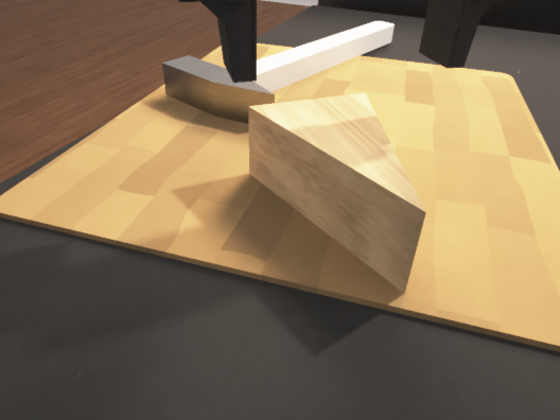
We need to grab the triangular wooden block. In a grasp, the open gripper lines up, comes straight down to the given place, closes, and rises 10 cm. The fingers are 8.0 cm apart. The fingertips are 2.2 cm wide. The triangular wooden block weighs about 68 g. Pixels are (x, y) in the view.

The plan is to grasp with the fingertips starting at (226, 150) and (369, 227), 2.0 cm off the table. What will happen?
A finger hits the triangular wooden block on the way in.
